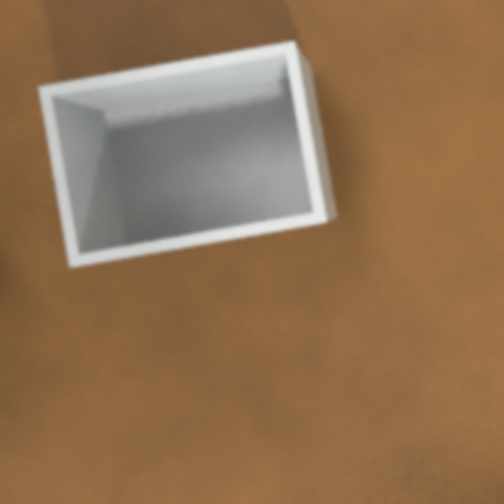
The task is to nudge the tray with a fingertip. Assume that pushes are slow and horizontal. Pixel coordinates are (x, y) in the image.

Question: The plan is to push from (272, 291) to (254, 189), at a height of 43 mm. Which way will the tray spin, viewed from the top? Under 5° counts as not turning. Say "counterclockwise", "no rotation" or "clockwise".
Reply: counterclockwise
